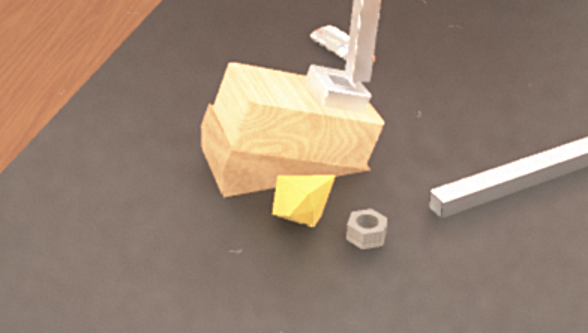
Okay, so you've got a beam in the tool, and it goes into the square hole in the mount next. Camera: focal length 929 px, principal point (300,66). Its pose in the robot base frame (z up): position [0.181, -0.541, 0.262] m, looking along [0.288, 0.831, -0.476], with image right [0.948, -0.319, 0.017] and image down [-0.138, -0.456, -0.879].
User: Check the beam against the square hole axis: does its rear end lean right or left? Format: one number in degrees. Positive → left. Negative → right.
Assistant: +14
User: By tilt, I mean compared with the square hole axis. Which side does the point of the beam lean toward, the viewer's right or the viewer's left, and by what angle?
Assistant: The viewer's right, 14°
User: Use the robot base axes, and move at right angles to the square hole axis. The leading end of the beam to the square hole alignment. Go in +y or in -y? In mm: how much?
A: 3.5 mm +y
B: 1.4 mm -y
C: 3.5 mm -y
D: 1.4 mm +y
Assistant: A
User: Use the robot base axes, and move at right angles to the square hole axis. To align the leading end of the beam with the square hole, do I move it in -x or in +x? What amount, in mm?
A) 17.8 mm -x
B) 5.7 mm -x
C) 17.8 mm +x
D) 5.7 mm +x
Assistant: B
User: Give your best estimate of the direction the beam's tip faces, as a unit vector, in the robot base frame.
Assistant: [-0.08, -0.02, -1.00]
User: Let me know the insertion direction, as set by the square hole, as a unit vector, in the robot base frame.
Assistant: [-0.34, 0.00, -0.94]
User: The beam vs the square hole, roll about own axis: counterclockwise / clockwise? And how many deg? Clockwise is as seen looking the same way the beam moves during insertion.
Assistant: Hard to tell from this view: probably between 23° clockwise and 11° counterclockwise. I'd look again from closer, or from another side.
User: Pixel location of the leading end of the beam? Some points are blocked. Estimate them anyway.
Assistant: (357,77)
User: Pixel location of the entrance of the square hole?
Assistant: (340,80)
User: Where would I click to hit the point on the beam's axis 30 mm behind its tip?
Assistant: (364,20)
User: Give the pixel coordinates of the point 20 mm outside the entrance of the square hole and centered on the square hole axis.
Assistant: (355,44)
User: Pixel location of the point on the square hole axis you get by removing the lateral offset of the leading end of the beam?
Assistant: (344,71)
